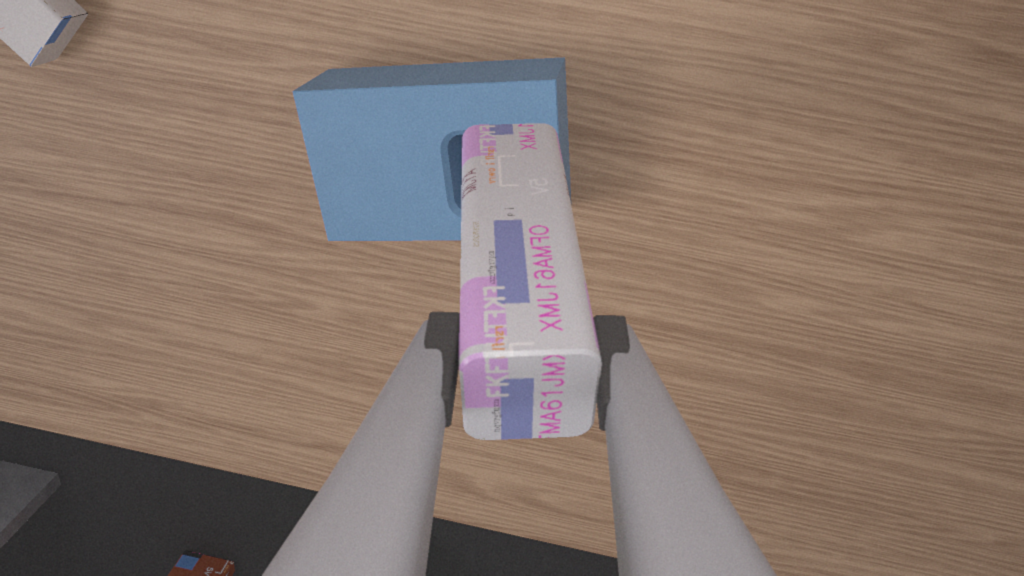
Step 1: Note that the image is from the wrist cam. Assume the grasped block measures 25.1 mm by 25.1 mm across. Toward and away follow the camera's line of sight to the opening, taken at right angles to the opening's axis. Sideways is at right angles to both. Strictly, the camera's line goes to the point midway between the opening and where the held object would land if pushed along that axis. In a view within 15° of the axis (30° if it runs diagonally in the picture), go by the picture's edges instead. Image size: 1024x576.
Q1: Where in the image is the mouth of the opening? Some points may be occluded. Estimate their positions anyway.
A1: x=490, y=176

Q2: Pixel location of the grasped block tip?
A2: x=510, y=164

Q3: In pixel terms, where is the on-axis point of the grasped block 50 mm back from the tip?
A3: x=520, y=288

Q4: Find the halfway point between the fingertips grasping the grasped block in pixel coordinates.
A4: x=527, y=327

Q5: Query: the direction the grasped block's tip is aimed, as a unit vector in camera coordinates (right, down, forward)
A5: [-0.05, -0.66, 0.75]

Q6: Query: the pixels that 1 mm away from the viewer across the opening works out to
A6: 2.9

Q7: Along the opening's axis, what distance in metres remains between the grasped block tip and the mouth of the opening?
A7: 0.0243 m

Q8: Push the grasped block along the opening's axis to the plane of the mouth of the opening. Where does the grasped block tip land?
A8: x=522, y=136

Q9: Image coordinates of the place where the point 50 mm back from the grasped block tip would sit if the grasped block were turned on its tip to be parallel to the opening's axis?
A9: x=472, y=249

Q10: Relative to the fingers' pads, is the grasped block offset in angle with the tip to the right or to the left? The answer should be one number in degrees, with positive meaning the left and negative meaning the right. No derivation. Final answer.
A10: 4

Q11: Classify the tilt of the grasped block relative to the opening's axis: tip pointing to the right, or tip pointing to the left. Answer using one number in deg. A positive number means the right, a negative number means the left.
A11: -15

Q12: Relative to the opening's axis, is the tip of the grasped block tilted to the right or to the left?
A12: left

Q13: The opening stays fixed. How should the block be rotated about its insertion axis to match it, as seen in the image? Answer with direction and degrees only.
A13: counterclockwise 5 degrees

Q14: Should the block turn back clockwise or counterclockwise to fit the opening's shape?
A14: counterclockwise

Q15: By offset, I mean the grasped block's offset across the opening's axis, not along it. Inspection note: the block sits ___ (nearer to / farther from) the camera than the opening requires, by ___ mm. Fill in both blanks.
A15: Nearer to, 16.5 mm

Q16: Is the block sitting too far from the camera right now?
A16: No

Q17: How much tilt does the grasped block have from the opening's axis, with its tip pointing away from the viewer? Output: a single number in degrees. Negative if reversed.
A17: -6

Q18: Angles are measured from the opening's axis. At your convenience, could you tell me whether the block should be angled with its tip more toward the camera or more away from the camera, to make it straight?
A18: Away

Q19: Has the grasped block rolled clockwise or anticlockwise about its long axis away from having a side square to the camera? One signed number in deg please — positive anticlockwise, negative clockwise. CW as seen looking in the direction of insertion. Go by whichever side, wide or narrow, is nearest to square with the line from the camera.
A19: -4
